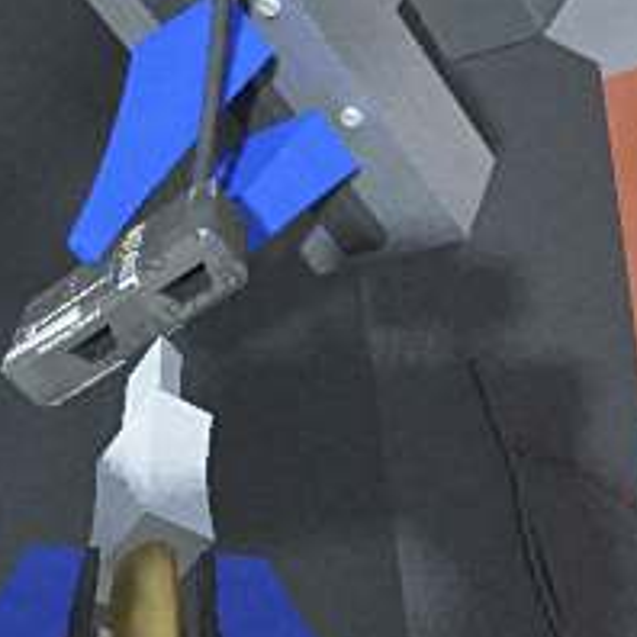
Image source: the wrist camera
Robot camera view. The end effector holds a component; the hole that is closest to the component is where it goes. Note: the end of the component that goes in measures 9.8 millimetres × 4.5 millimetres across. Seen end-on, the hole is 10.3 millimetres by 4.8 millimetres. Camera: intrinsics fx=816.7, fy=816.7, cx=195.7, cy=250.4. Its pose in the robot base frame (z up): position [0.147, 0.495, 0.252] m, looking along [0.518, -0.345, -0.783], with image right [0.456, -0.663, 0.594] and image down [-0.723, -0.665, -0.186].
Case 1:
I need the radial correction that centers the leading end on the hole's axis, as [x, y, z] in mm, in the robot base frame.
[0.7, -3.9, 1.0]

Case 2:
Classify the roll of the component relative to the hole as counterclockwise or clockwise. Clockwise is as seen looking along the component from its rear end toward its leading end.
Counterclockwise

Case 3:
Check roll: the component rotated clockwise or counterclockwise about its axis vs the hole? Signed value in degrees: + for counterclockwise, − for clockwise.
+19

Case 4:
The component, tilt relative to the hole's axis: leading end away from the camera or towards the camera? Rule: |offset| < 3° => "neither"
neither

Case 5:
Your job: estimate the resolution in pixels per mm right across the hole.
5.6

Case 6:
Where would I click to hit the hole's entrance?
(189, 286)

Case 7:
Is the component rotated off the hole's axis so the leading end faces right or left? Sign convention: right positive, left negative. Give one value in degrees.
-2

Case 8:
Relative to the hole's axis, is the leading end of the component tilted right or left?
Left

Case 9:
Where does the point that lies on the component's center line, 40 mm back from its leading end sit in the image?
(142, 589)

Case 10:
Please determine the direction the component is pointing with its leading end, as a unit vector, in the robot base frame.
[0.81, 0.03, -0.59]

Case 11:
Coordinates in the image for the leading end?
(158, 361)

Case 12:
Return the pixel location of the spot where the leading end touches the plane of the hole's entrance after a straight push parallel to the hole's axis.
(169, 275)

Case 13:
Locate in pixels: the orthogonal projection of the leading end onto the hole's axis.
(181, 373)

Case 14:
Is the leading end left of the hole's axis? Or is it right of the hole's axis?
Left

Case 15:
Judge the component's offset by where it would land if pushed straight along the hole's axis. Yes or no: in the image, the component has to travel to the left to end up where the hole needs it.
No

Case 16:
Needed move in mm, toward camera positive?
-1.8 mm

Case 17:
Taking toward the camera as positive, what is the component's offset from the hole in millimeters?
1.8 mm
